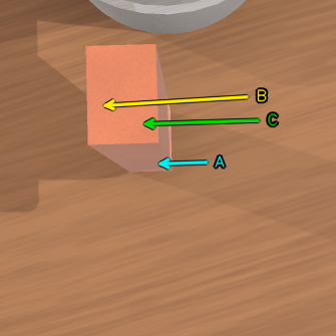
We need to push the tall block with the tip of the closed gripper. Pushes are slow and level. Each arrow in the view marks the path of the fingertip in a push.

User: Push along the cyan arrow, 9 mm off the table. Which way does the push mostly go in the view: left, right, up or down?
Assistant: left

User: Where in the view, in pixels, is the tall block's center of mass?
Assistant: (139, 123)

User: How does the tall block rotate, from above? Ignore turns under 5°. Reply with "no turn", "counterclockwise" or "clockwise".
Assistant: clockwise
